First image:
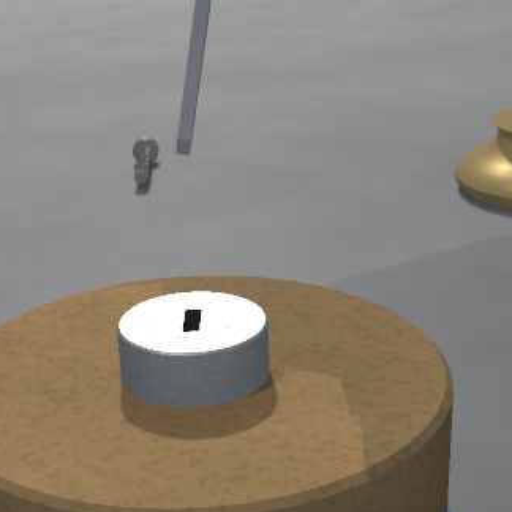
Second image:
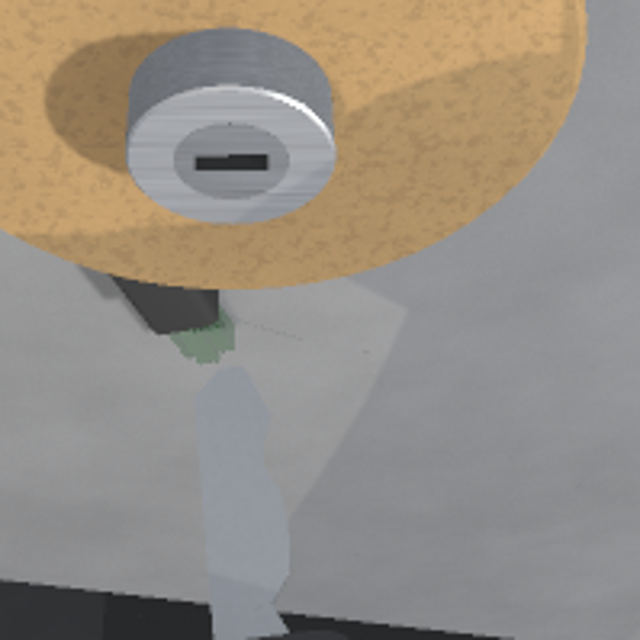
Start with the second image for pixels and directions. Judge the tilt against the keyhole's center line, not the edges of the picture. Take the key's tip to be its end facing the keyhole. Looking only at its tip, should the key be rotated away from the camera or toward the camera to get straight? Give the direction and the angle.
Away from the camera, 10°
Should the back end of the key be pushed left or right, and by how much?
Left, 5°
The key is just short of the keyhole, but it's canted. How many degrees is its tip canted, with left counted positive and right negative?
+5°
